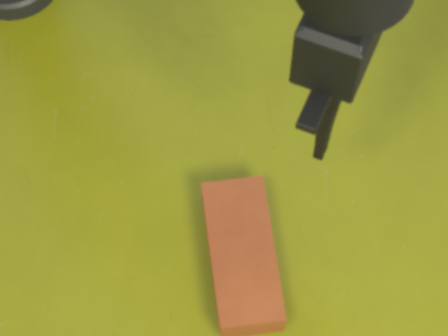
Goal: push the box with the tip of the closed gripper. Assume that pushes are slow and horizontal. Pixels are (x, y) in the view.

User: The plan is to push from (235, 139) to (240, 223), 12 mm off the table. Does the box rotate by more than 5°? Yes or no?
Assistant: No

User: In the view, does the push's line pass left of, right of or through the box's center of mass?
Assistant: Through it

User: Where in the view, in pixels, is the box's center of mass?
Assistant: (242, 256)

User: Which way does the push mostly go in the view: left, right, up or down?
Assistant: down
